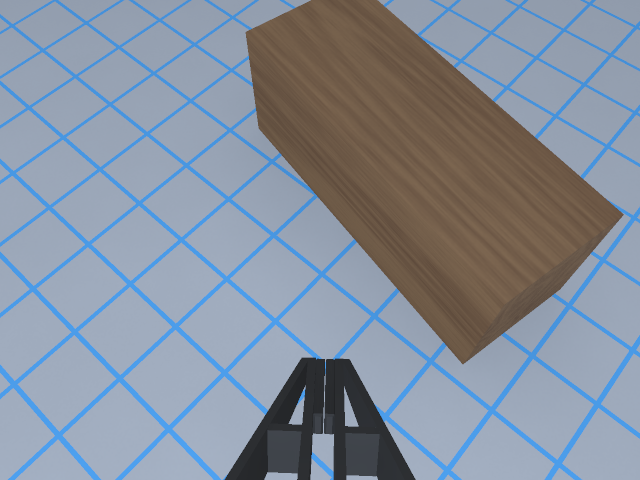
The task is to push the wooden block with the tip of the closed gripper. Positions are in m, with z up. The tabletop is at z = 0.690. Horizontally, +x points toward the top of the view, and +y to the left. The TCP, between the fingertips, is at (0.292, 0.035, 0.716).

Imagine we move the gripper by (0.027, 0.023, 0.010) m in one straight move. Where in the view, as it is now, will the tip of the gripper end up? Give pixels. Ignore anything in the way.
(237, 255)

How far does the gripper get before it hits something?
All the way

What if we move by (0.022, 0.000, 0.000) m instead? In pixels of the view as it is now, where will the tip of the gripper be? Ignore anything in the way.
(325, 289)

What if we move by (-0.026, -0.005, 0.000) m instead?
(346, 473)
